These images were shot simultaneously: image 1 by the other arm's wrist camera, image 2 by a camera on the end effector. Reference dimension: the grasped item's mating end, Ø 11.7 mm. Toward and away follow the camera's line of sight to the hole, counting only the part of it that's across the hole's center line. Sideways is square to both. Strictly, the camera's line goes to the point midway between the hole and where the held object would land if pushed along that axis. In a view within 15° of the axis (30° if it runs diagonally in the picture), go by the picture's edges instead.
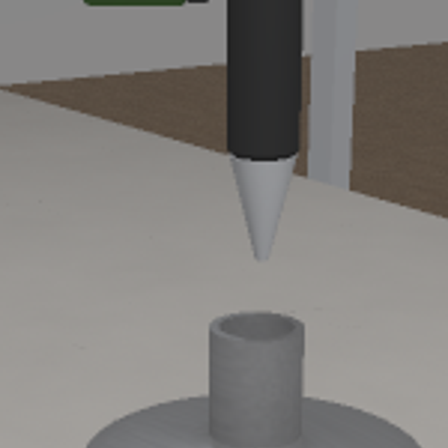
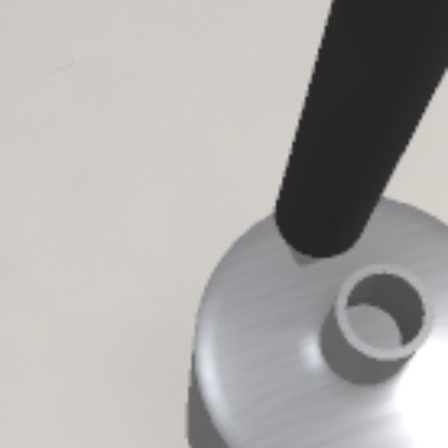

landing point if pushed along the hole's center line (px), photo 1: (261, 299)

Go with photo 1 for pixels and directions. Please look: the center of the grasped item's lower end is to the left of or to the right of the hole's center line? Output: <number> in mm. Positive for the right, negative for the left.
0.6

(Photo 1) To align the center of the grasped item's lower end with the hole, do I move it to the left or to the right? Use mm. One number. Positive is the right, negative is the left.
-0.6

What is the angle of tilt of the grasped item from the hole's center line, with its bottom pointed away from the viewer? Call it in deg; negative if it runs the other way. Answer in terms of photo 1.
1

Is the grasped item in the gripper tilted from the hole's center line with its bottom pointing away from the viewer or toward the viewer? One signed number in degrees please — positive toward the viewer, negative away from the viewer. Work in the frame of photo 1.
-1
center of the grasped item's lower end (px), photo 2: (302, 259)

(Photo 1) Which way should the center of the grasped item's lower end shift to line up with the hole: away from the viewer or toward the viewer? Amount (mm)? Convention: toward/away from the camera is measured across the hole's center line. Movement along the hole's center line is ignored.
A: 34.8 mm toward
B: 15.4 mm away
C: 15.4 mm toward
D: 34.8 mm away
C

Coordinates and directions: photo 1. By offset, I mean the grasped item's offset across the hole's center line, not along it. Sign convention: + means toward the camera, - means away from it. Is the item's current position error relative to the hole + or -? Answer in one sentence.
The error is -.
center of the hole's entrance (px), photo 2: (385, 311)
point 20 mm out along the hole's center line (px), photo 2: (412, 272)
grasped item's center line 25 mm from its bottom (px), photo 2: (326, 199)
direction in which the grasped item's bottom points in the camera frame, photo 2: [-0.01, 0.22, 0.98]
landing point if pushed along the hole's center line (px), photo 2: (296, 274)
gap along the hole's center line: 7.3 mm
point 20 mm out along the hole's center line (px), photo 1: (258, 207)
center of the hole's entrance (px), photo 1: (256, 326)
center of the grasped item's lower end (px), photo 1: (261, 259)
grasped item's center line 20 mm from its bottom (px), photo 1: (263, 143)
